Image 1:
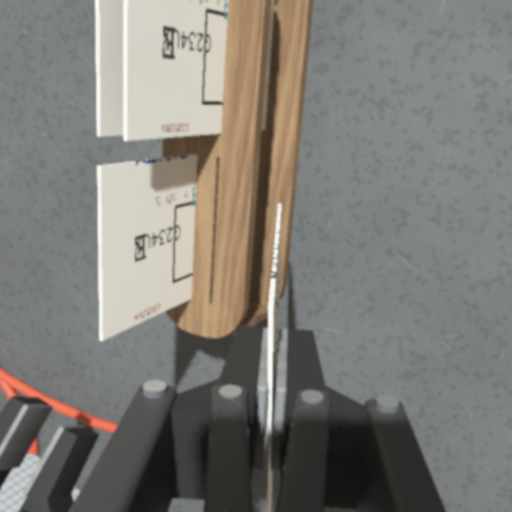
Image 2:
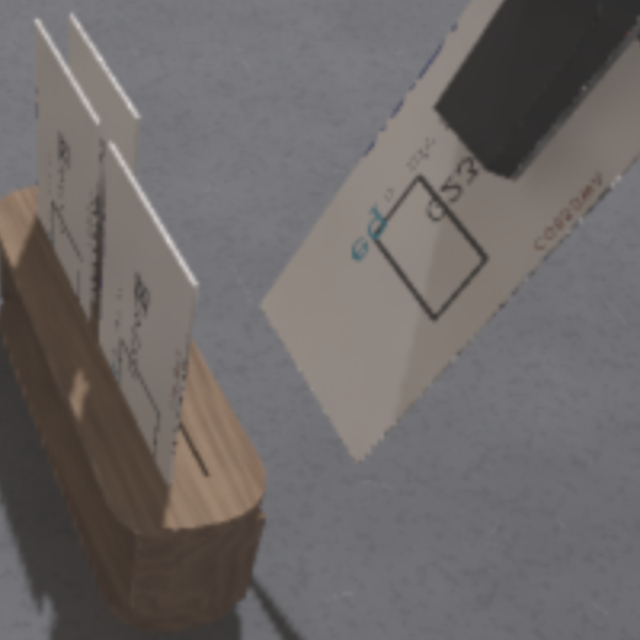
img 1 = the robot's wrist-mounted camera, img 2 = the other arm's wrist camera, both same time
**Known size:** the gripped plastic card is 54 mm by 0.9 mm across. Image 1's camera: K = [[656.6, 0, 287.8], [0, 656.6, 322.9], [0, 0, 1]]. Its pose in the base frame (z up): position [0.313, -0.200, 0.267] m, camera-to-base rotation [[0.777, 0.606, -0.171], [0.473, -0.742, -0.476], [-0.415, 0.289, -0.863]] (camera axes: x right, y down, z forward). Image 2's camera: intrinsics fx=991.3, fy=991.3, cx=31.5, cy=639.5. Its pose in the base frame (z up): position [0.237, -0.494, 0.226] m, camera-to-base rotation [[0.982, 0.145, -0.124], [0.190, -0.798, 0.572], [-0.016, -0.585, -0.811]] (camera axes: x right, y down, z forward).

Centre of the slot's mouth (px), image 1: [214, 233]
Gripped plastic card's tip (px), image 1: [278, 281]
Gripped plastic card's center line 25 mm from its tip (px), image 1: [276, 310]
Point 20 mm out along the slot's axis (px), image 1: [183, 243]
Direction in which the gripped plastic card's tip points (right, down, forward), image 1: [0.01, -0.42, 0.91]
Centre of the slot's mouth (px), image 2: [168, 400]
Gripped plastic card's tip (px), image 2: [306, 380]
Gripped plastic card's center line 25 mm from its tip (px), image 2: [374, 294]
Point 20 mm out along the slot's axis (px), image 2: [176, 332]
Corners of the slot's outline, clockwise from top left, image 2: [132, 336], [137, 335], [208, 473], [203, 474]
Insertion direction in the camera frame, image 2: [0.02, 0.59, 0.81]
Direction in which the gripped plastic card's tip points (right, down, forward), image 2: [-0.40, 0.57, 0.72]
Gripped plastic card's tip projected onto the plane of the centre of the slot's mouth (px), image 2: [300, 404]
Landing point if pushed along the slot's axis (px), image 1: [287, 276]

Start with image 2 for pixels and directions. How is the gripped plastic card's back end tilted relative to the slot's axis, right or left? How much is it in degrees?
23° right

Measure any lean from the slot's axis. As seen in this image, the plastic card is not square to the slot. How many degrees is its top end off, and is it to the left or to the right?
23 degrees, to the right

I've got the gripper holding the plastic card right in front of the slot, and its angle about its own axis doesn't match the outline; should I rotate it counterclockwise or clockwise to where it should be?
Rotate it 3° clockwise.

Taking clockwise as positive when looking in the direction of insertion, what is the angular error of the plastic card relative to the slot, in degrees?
-3°

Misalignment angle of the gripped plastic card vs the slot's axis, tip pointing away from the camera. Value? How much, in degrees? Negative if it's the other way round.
-9

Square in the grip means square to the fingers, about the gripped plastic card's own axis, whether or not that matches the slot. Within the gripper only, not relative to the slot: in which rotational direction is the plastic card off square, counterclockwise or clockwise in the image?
Counterclockwise

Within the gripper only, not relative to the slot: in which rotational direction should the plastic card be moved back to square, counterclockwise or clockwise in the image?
Clockwise
